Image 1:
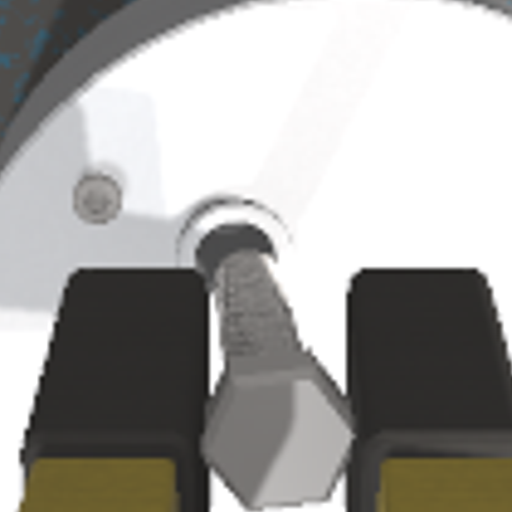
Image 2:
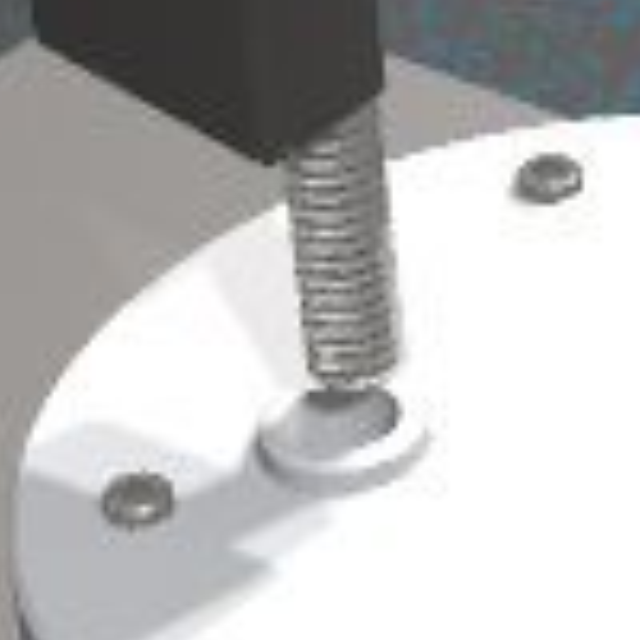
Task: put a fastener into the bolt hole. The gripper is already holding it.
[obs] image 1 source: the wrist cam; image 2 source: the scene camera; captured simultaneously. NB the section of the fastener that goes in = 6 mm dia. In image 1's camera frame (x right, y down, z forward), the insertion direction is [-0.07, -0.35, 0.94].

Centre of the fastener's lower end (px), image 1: [248, 283]
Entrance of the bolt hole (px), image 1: [235, 261]
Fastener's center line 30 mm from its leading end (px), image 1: [271, 399]
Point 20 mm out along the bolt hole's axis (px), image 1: [248, 328]
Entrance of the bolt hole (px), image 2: [341, 417]
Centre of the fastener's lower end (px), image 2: [358, 364]
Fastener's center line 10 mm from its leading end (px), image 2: [340, 218]
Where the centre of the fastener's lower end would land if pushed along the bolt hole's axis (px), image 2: [364, 415]
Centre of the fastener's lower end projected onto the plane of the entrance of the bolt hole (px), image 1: [245, 272]

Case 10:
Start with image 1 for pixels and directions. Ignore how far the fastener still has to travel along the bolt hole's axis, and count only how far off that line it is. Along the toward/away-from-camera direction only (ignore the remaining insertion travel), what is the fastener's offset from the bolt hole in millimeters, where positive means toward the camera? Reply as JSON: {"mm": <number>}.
{"mm": -1.1}

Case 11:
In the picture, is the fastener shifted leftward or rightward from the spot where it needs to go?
It's shifted rightward.

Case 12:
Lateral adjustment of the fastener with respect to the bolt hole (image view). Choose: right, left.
Left
